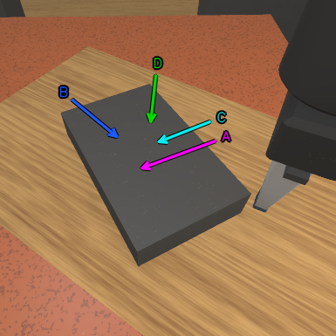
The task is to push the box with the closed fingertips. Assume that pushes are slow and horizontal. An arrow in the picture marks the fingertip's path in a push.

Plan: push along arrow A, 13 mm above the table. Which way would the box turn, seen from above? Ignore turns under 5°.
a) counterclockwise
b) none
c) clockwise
c
